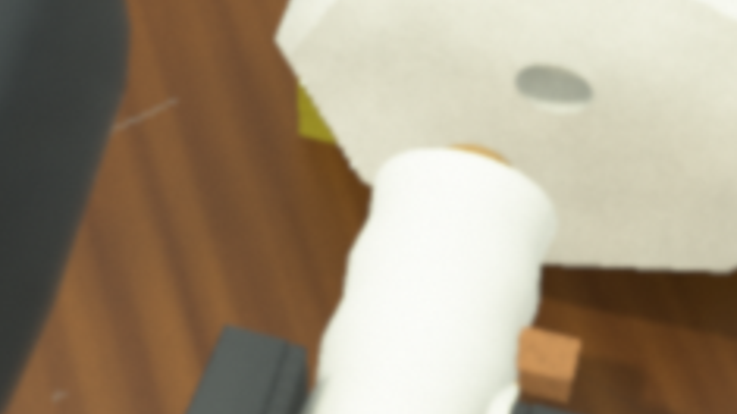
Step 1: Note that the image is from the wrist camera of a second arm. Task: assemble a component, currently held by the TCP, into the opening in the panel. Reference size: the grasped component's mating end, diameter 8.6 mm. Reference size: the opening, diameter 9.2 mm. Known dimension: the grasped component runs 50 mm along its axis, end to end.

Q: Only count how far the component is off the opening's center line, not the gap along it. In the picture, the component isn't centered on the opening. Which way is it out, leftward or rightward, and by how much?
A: Leftward, 6 mm
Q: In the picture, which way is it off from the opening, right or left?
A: left
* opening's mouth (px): (554, 89)
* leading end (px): (476, 166)
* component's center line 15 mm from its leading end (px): (443, 283)
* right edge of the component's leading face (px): (512, 176)
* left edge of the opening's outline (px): (514, 78)
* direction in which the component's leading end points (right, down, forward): [0.23, -0.74, 0.63]
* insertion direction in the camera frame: [0.23, -0.76, 0.61]
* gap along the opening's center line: 12 mm
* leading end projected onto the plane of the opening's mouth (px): (501, 79)
